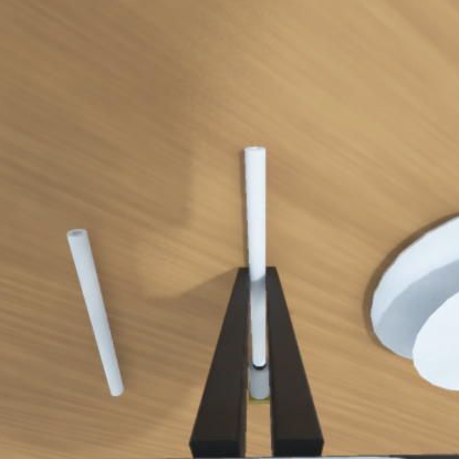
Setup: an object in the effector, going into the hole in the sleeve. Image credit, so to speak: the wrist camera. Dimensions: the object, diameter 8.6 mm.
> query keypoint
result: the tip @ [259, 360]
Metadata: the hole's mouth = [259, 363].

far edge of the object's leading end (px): [259, 355]
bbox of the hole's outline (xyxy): [252, 358, 265, 369]
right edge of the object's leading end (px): [265, 360]
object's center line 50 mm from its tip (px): [258, 304]
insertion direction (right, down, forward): [0.01, 0.84, 0.54]
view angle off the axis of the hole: 37 deg
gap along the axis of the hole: 2.8 mm
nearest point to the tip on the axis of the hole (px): [259, 360]
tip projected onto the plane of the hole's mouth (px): [259, 363]
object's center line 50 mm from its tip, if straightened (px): [258, 304]
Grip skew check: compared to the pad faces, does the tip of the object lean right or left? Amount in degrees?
0 deg
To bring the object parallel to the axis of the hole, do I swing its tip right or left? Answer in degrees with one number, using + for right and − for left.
0
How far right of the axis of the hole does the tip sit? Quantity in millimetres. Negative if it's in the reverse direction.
0.0
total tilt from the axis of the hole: 0 deg
